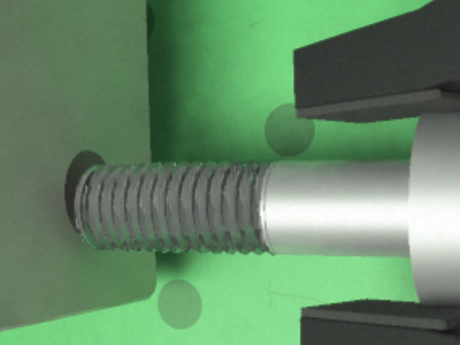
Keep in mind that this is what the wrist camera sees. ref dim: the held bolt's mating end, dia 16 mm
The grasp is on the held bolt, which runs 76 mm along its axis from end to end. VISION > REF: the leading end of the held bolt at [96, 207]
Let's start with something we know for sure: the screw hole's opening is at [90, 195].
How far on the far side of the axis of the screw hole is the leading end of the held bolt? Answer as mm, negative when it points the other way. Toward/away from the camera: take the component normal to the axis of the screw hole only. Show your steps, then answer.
Tip at [96, 207], screw hole at [90, 195]
Gap along the axis ≈ 2.5 mm
Pushed straight in, it lands at [85, 207]
Its miss has a component of 6.0 px to the near side
Scale that way ≈ 2.96 px/mm
Offset = 6.0 / 2.96 = 2.0 mm
=> -2.0
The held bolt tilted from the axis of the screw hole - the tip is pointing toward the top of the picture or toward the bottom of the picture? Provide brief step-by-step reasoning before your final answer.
Tip at [96, 207]
50 mm back along its center line: [365, 208]
If it were straight, that would be at [365, 192]
The difference has a component of 15.4 px toward the bottom of the picture
At about 6.29 px/mm, that's 15.4 / 6.29 = 2.4 mm
Its tail end leans asin(2.4 / 50) = 3° that way, so its tip points toward the top of the picture
=> Up
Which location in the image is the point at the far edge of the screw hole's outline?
[113, 194]
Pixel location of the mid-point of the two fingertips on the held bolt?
[332, 211]
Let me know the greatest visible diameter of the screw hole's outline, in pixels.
90
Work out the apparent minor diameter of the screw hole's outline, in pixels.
49
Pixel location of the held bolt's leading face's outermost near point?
[74, 208]
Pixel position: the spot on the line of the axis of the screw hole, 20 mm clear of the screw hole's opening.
[186, 189]
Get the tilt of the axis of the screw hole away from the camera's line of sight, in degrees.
57
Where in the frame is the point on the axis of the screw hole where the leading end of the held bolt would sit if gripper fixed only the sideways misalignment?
[101, 194]
